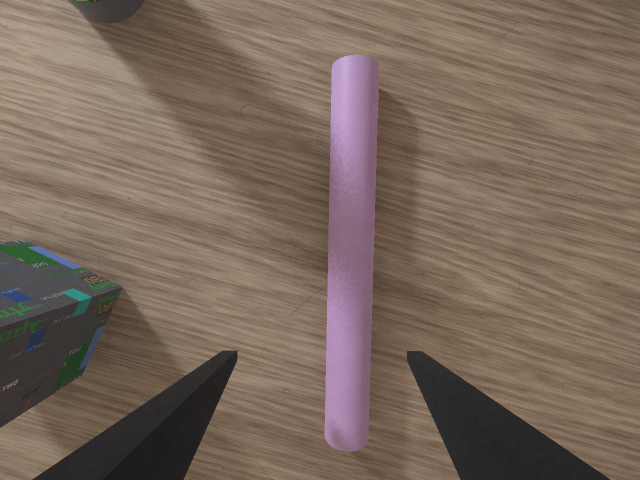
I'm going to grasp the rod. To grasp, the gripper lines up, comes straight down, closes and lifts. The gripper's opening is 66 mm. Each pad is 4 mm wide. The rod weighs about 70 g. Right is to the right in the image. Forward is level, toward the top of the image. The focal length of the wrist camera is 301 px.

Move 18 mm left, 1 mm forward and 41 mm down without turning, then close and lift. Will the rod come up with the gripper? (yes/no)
no

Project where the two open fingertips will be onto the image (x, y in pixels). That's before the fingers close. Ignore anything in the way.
[225, 319] and [351, 319]

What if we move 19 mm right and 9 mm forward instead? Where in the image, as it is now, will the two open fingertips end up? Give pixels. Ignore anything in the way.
[285, 333] and [455, 333]

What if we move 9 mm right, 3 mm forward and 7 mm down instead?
[263, 340] and [422, 340]

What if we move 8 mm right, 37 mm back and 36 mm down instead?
[273, 394] and [401, 394]

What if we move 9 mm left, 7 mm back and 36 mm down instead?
[239, 336] and [368, 336]
